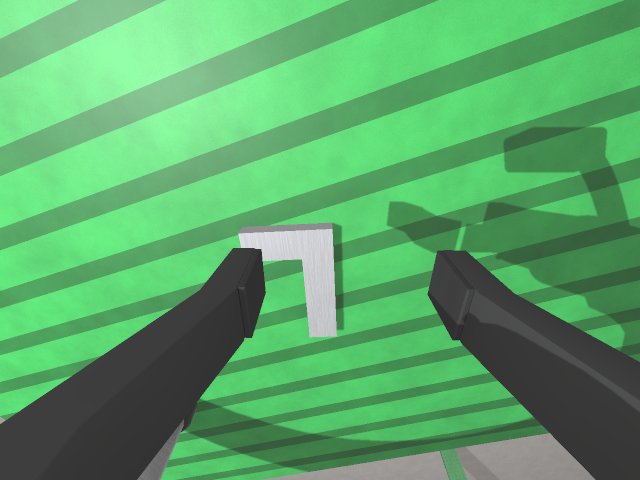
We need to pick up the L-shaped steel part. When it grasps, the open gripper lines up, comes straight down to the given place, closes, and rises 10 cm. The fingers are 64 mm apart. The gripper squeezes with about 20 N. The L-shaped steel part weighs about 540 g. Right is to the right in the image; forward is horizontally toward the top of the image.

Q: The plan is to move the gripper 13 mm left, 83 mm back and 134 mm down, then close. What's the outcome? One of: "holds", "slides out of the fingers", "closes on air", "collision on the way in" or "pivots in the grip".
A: holds

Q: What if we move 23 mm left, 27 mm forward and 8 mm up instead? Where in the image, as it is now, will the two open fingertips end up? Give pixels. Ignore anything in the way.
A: (178, 212) and (382, 214)

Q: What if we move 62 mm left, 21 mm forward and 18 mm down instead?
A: (118, 203) and (273, 204)

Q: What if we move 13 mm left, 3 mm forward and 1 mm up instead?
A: (228, 265) and (400, 267)

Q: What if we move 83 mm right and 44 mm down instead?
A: (439, 226) and (561, 227)

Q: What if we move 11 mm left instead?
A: (234, 271) and (401, 273)

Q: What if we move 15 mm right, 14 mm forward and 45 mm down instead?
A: (308, 199) and (436, 200)

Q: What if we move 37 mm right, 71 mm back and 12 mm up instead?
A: (352, 416) and (493, 418)
